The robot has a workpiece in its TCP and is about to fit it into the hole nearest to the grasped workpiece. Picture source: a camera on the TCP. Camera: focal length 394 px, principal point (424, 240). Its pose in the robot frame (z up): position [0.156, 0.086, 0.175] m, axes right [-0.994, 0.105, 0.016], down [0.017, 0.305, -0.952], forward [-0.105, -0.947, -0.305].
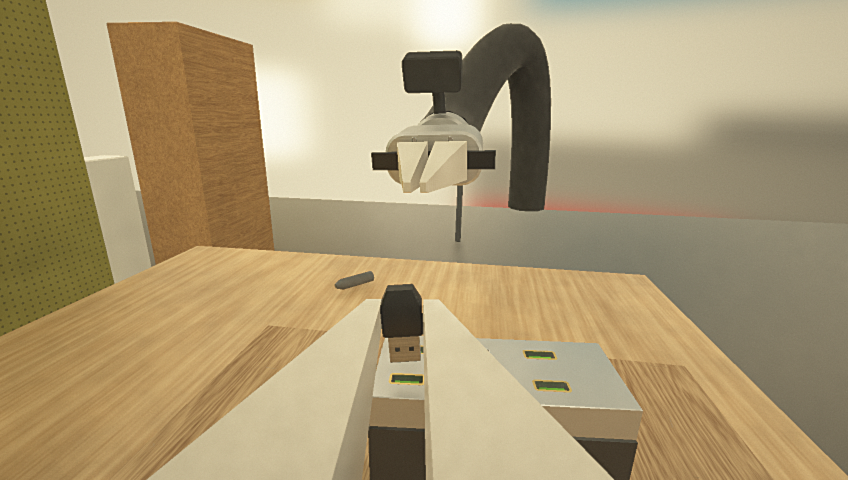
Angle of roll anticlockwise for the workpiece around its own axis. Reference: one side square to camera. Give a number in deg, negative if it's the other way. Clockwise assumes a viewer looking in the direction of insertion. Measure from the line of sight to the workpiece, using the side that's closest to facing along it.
-4
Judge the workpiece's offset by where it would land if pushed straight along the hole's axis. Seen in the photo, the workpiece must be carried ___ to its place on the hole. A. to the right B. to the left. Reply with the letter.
A
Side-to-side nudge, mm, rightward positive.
0.6 mm
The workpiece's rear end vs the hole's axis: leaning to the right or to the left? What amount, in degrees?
Left, 4°
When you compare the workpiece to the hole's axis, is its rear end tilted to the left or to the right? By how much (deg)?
Left, 4°
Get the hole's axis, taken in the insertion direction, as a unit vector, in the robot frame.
[0.00, 0.00, -1.00]
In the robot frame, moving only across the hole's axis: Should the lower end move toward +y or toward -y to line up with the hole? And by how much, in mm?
-y, 0.4 mm
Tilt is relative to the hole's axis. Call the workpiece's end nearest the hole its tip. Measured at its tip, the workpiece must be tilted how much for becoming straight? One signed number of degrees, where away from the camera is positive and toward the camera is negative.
+2°
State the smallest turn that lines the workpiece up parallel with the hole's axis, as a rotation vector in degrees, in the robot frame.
[-2, -4, 0]
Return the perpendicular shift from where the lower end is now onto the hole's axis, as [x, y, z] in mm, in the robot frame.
[-0.6, -0.4, 0.0]
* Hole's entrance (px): (407, 379)
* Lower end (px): (405, 359)
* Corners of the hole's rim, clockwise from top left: (392, 374), (423, 375), (422, 383), (390, 382)
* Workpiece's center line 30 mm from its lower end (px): (399, 288)
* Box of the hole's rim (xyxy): [390, 374, 423, 383]
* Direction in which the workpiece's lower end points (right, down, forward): [0.06, 0.96, 0.27]
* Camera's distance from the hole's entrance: 16.7 cm
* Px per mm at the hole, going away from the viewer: 1.6
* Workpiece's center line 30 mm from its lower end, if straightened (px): (405, 288)
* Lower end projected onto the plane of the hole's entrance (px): (405, 379)
